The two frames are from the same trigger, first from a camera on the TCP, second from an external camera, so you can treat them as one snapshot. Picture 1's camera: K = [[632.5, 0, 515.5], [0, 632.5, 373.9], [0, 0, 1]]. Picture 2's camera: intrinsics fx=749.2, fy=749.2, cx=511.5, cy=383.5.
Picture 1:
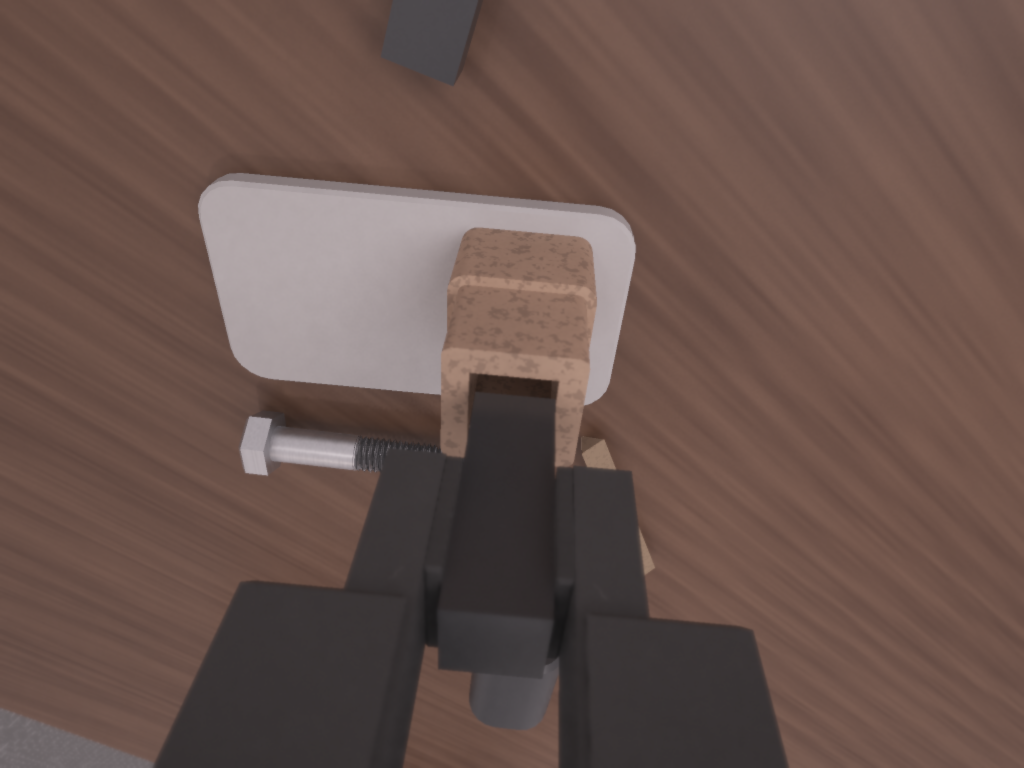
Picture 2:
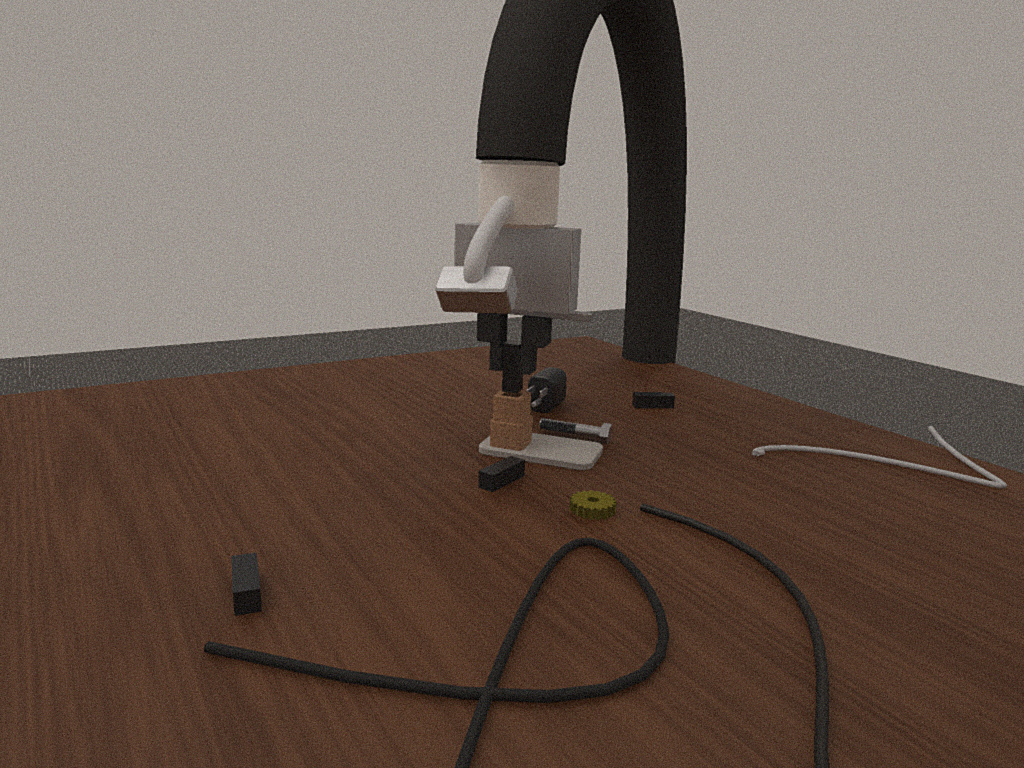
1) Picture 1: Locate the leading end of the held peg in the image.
(512, 425)
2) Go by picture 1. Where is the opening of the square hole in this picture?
(511, 411)
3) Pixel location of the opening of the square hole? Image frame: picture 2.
(512, 394)
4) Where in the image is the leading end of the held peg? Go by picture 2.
(512, 390)
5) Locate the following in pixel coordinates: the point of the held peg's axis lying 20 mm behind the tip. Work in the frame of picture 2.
(513, 366)
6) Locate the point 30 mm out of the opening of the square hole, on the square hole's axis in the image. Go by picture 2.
(513, 358)
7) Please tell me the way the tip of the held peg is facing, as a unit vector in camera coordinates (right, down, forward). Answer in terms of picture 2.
[-0.03, 0.96, 0.27]
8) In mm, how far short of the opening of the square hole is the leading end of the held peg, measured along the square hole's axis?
2.9 mm
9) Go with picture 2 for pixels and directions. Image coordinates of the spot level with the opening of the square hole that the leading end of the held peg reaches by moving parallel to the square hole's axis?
(512, 393)
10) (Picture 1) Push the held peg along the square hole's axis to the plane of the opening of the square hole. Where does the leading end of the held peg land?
(513, 414)
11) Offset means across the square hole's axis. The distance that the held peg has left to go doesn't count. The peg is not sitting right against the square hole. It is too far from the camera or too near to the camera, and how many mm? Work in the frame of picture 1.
Too far from the camera, by 0.7 mm.
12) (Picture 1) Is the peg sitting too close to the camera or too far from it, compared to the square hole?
Too far
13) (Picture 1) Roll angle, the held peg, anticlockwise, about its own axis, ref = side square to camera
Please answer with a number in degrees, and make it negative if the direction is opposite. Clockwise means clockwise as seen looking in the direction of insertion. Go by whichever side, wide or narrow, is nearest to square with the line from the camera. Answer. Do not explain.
0
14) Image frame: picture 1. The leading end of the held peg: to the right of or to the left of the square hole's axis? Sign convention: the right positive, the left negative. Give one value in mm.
0.5
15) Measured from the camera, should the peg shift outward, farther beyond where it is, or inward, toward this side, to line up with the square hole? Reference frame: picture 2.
Inward
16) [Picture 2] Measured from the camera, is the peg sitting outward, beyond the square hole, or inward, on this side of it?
Outward
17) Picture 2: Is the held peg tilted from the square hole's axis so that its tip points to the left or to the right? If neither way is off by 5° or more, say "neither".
neither
